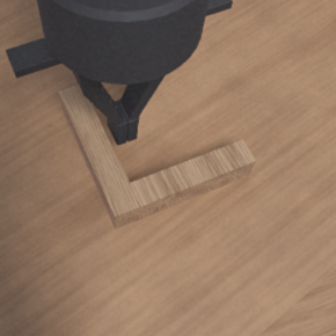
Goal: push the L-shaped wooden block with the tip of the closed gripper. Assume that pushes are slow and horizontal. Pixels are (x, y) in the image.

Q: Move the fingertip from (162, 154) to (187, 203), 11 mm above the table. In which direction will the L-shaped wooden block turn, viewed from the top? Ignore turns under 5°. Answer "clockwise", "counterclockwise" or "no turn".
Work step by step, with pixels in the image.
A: In the image, it goes mostly down.
The center of mass is at (138, 164).
The push's line passes right of the center of mass.
Pushing down, right of the center of mass, turns it clockwise.
Answer: clockwise
